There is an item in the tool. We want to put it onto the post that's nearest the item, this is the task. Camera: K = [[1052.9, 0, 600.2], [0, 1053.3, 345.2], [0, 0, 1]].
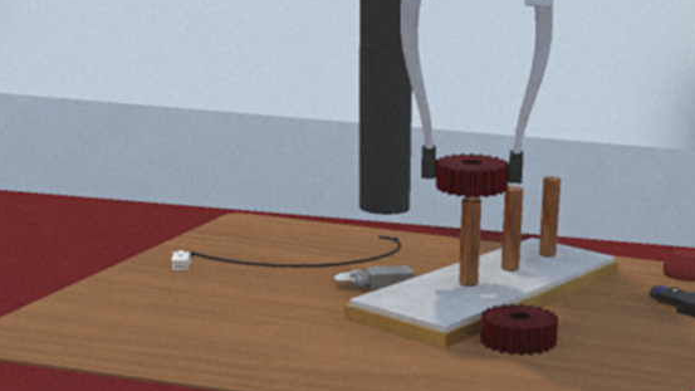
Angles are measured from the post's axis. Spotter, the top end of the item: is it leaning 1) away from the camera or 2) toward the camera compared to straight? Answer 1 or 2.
2
